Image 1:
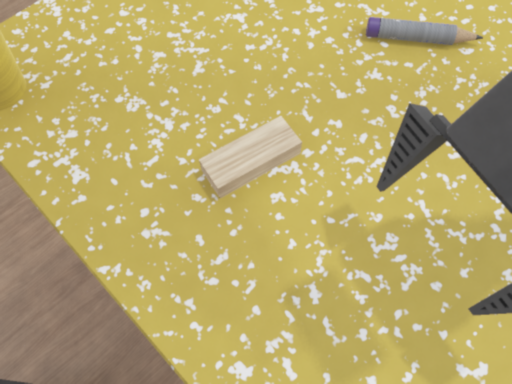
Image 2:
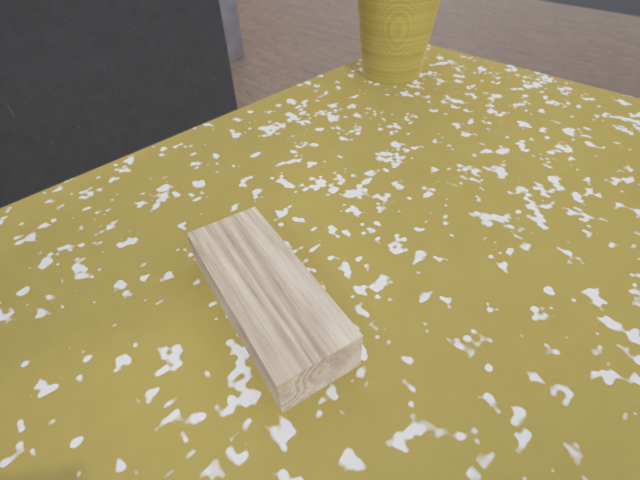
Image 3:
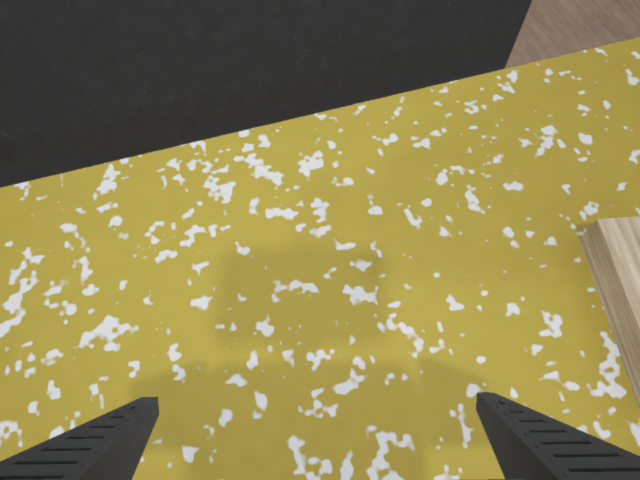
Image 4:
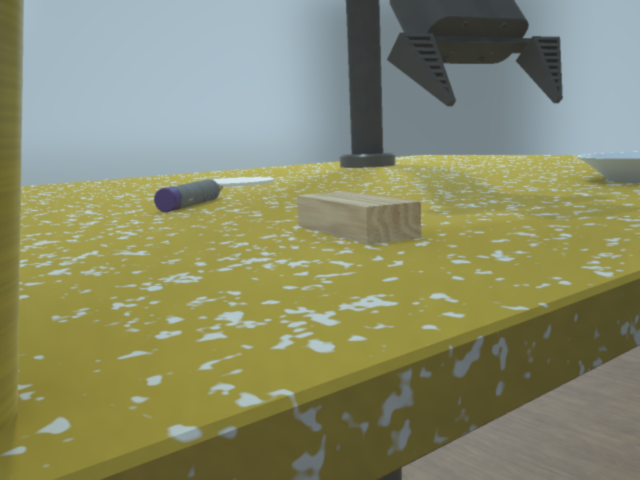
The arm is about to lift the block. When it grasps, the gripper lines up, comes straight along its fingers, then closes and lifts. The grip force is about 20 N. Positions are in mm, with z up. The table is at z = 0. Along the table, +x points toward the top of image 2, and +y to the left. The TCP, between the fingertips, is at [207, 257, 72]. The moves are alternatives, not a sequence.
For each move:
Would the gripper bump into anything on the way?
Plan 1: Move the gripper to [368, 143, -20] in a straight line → Yes
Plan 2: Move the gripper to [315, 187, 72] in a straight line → No
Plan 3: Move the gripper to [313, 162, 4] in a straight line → Yes
